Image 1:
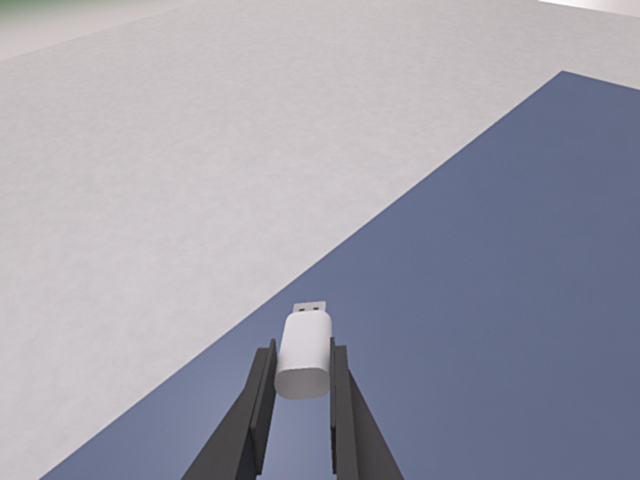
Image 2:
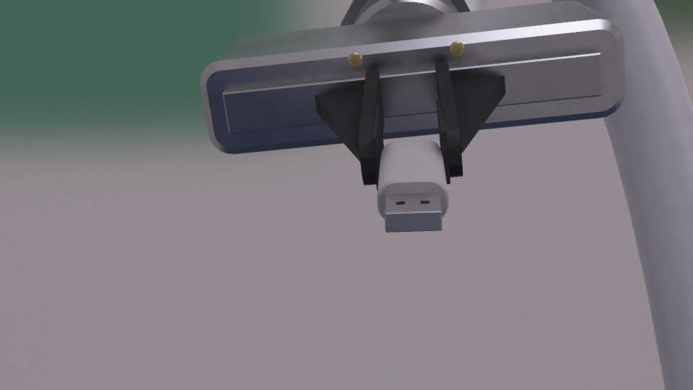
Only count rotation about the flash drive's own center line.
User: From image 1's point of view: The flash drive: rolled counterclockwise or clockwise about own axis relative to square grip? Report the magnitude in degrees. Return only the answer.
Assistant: 4 degrees counterclockwise
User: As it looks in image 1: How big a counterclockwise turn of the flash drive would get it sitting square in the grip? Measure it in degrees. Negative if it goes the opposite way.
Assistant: -4
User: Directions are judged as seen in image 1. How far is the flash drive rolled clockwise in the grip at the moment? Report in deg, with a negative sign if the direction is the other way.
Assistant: -4
